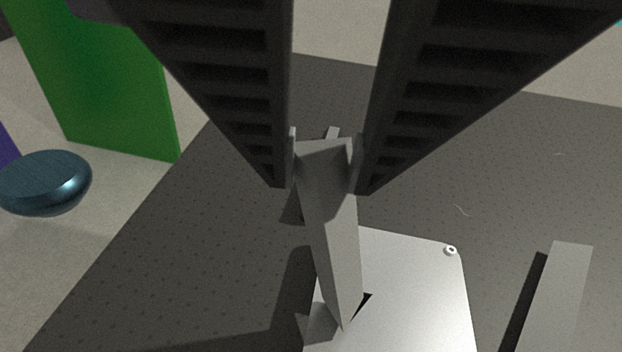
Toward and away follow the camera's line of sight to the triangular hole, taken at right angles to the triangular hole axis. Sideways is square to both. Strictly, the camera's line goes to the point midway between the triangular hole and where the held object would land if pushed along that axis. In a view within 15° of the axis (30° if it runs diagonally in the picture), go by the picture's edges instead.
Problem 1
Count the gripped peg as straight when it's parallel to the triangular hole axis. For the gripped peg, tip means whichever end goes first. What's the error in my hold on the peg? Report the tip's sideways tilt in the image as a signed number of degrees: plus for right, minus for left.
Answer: 13°

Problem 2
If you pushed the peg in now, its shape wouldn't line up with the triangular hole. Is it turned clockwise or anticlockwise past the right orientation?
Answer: It's turned anticlockwise past it.

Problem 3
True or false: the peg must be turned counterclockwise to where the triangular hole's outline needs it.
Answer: False

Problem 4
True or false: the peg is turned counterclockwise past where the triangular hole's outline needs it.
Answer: True

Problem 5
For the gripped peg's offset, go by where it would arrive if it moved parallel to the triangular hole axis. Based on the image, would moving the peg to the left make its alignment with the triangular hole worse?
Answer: Yes

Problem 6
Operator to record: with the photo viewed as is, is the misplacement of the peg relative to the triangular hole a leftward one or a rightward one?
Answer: Leftward

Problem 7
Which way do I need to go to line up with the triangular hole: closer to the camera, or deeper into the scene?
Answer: Deeper into the scene.

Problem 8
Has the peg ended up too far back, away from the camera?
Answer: No
